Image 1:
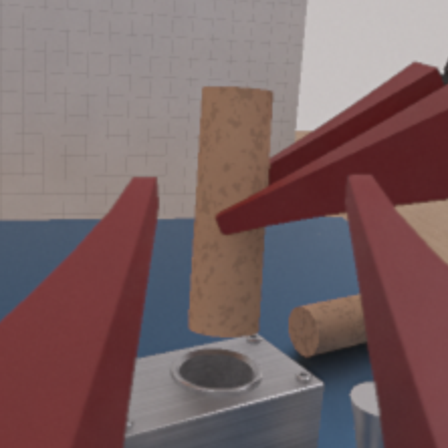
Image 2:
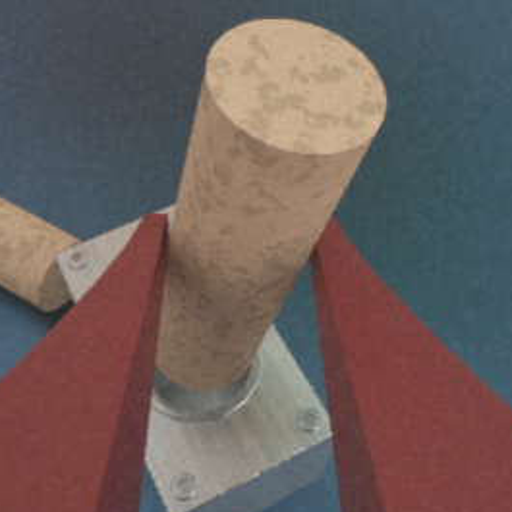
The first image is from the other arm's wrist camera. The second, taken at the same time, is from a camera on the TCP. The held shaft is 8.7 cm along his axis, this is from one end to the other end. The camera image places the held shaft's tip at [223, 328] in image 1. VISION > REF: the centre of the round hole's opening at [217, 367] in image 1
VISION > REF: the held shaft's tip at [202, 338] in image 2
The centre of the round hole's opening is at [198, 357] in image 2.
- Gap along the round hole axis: 15.0 mm
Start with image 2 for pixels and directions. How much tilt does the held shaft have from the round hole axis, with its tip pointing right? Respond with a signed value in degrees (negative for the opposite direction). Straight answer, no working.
-11.3
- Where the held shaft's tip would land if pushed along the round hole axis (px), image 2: [204, 363]
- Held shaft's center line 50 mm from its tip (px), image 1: [231, 192]
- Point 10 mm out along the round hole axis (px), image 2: [196, 341]
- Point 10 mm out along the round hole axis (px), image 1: [218, 342]
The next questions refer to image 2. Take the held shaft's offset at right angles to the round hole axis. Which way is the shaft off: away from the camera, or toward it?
toward
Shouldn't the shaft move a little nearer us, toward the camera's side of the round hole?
No
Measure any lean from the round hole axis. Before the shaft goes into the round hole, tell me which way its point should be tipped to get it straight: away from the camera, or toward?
Toward
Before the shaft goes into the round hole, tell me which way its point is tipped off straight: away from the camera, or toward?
Away
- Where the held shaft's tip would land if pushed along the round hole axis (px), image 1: [221, 365]
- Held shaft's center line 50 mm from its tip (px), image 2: [244, 226]
